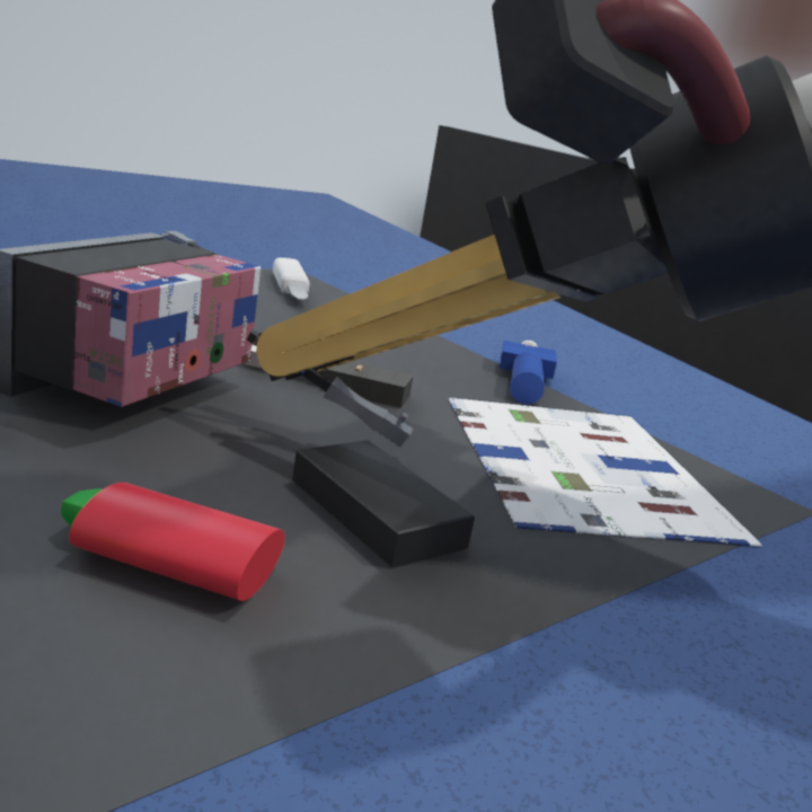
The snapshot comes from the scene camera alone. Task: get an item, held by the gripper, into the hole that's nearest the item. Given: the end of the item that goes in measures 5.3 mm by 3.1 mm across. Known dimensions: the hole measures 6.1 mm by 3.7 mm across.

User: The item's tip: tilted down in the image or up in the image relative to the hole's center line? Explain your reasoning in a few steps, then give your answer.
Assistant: Tip at (249, 333)
50 mm back along its center line: (353, 402)
If it were straight, that would be at (358, 367)
The difference has a component of 36.5 px down in the image
At about 2.53 px/mm, that's 36.5 / 2.53 = 14.4 mm
Its rear end leans asin(14.4 / 50) = 17° that way, so its tip points up in the image
Answer: Up
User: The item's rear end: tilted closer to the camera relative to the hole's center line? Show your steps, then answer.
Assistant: If it were straight, the item would be seen about 59° from end-on
It's seen about 83° from end-on
Its rear end leans 83 - 59 = 24° farther from the camera, so its tip points closer to the camera
Answer: No
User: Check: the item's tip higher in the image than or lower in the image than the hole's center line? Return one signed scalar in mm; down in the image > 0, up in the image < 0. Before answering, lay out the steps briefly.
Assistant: Tip at (249, 333), hole at (196, 320)
Gap along the axis ≈ 25.8 mm
Pushed straight in, it lands at (197, 317)
Its miss has a component of 2.8 px up in the image
Scale that way ≈ 2.42 px/mm
Offset = 2.8 / 2.42 = 1.2 mm
Answer: -1.2
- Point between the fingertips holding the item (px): (272, 357)
